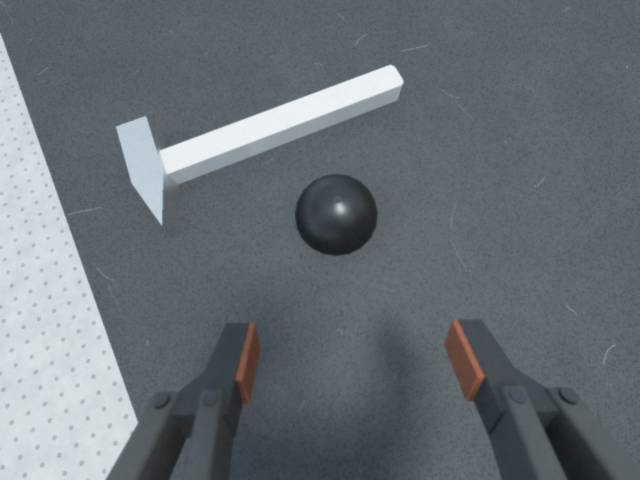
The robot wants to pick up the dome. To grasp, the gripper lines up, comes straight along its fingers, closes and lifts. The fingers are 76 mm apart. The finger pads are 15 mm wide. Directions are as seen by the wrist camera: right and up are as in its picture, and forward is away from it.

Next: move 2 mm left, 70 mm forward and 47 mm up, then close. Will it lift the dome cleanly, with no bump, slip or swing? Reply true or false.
false

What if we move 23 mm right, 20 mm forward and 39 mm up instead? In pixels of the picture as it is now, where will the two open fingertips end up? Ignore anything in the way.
[316, 240] and [478, 236]
